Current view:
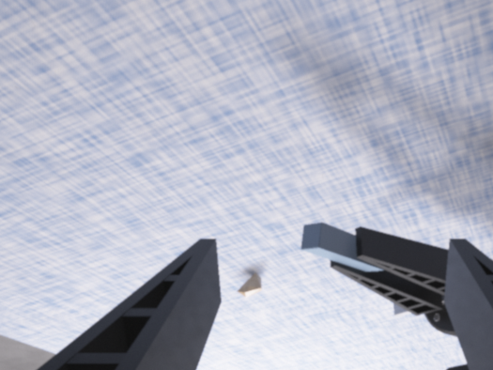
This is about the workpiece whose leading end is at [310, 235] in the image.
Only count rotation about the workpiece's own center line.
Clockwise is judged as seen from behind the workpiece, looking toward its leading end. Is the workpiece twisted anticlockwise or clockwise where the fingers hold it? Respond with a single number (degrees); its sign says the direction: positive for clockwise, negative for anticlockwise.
-13

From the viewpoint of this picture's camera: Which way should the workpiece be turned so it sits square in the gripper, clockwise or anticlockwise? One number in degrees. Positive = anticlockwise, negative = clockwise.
+13
